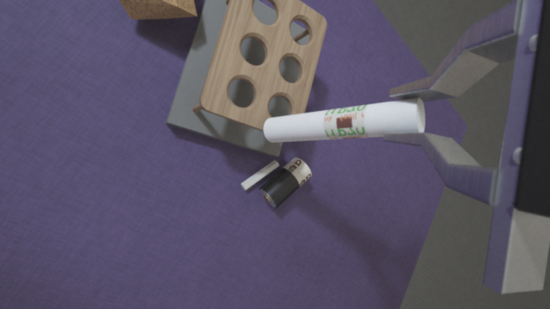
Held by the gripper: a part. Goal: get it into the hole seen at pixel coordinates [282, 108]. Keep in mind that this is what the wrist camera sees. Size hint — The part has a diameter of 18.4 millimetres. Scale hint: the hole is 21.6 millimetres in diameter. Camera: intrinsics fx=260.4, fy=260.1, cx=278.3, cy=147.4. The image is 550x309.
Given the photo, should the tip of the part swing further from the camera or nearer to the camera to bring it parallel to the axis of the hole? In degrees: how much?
further, 20.7°
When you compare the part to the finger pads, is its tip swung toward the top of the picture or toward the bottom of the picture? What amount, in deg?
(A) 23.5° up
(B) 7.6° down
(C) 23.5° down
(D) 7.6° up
B
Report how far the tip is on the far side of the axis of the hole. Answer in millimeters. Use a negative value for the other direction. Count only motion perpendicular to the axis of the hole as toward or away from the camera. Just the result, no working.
-15.0
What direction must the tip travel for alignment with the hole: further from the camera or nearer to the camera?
further
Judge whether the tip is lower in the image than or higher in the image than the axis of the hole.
lower
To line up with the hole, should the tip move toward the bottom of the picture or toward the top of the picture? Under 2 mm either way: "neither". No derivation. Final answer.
up
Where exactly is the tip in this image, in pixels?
(271, 130)
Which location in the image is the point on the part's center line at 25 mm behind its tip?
(298, 127)
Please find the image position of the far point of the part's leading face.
(278, 128)
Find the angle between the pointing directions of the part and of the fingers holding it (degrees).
29.7°
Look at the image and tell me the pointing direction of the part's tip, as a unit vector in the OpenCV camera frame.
[-0.76, 0.03, 0.65]
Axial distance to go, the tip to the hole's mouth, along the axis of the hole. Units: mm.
4.9 mm
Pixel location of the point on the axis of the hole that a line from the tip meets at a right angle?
(285, 107)
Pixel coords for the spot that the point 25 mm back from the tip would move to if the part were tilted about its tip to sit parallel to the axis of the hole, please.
(288, 128)
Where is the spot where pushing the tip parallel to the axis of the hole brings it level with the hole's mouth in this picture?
(268, 130)
